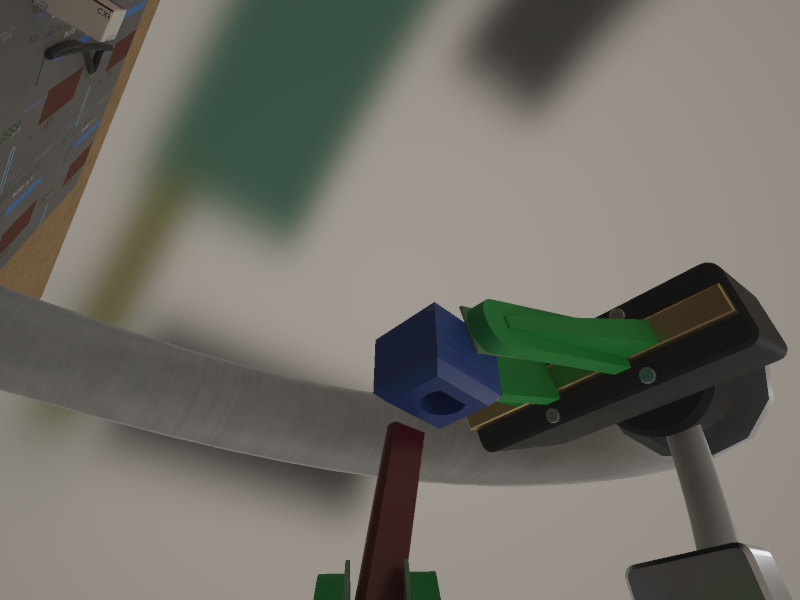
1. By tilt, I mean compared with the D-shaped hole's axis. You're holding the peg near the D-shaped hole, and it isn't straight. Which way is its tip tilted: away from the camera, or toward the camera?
away
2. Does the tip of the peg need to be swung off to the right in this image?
No.
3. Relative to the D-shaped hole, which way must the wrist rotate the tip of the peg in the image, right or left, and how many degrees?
Left, 8.1 degrees
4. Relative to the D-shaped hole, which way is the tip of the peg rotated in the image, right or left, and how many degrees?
Right, 8.1 degrees
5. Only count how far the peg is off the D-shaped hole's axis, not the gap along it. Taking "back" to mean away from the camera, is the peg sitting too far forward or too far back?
too far back
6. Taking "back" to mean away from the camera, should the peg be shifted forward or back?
forward
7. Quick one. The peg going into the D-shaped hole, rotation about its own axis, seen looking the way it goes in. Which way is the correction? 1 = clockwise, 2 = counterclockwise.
1
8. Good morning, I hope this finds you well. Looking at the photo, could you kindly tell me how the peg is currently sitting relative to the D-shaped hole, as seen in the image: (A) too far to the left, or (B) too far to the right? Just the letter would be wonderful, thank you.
A
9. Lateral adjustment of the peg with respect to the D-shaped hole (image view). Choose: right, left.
Right
